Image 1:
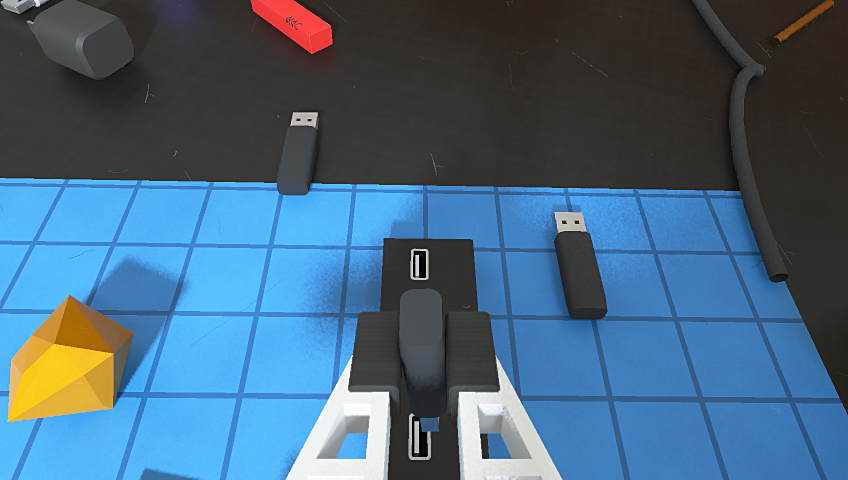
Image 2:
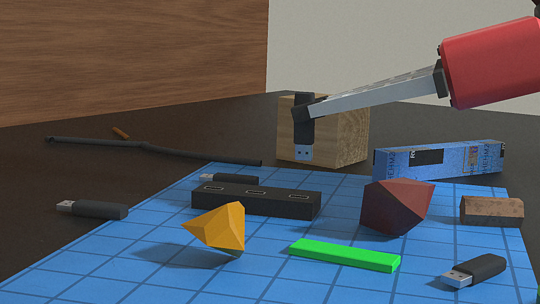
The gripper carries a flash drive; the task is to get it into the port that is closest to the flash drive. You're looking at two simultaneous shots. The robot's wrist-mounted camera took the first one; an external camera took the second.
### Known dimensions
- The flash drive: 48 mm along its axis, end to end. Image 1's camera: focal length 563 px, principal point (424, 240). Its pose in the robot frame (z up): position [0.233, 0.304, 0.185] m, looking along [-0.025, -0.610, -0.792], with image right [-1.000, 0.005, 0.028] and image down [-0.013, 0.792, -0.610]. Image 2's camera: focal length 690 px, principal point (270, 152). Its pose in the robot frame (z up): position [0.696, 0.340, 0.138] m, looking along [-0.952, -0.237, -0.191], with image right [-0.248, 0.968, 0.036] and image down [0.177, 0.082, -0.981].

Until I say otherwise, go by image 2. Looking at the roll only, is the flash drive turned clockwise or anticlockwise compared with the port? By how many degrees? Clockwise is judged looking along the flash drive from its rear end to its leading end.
0°
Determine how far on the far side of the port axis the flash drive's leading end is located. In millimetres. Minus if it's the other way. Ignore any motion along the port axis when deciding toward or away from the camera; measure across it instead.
2
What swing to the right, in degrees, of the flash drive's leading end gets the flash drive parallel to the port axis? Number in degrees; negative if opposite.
-2
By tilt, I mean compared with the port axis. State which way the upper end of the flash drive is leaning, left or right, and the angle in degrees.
Left, 2 degrees
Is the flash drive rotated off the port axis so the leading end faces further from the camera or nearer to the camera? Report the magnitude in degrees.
further, 4°
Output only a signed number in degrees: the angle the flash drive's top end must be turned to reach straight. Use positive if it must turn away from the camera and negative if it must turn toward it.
4
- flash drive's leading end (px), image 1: (430, 409)
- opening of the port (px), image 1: (419, 436)
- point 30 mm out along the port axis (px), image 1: (422, 397)
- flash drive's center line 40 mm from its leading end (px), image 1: (422, 335)
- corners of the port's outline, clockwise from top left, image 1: (411, 416), (427, 416), (427, 456), (411, 456)
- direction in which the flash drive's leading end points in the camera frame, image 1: [0.05, 0.62, 0.78]
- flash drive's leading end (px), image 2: (303, 159)
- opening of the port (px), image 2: (298, 196)
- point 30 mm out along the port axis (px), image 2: (300, 155)
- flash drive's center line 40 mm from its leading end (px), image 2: (304, 104)
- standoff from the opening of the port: 27 mm
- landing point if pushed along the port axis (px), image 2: (301, 196)
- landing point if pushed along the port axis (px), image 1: (427, 442)
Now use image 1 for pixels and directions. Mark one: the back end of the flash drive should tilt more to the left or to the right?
right
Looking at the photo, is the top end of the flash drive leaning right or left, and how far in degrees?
Left, 4°
